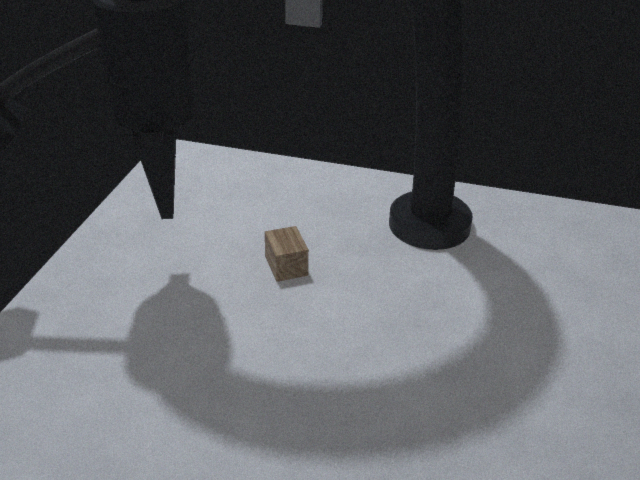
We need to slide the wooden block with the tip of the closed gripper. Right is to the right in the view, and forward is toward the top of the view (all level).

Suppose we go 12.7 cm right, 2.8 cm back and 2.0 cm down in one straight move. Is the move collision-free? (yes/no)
yes
